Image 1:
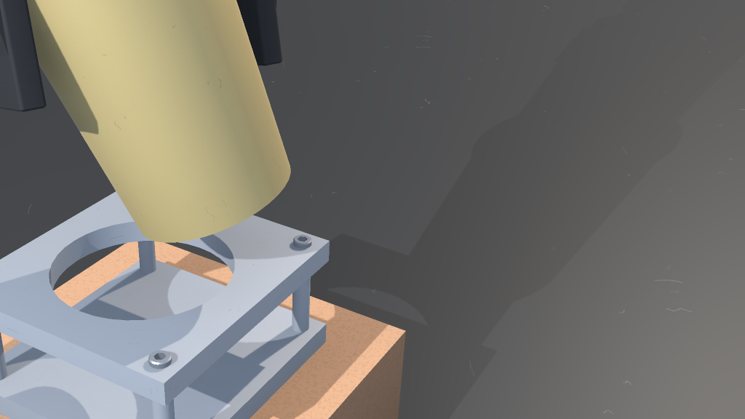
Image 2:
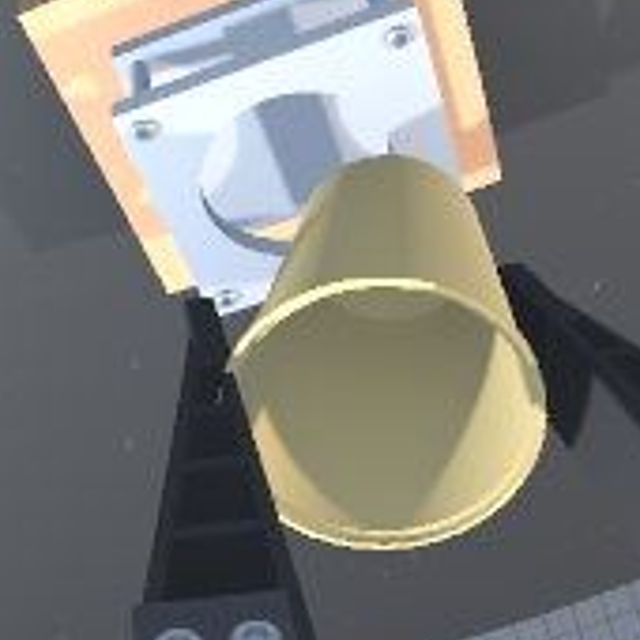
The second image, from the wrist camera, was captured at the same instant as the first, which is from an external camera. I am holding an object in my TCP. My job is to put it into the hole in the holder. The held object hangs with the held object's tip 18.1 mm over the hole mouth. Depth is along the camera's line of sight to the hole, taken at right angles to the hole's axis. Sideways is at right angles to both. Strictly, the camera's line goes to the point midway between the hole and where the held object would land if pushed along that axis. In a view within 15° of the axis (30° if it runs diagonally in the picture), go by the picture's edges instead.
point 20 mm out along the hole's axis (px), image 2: (313, 230)
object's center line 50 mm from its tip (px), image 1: (134, 20)
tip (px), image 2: (389, 241)
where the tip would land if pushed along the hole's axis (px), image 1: (216, 253)
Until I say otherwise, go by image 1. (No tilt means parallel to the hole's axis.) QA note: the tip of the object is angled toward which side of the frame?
Right
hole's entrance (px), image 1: (143, 266)
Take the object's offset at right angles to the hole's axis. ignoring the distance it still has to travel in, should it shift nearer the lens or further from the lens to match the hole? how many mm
nearer the lens, 4 mm
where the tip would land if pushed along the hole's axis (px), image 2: (372, 195)
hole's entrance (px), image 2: (298, 178)
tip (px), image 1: (214, 195)
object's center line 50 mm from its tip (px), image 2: (384, 357)
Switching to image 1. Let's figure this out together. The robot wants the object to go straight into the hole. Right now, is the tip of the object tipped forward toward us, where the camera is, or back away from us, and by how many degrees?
Forward toward us, 4 degrees.
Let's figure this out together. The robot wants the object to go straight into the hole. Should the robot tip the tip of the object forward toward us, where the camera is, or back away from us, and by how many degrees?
Back away from us, 4 degrees.
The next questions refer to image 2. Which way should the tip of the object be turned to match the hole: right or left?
Left
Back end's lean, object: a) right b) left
b
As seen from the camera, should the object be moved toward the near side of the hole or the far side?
near
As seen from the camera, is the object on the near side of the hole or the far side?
far
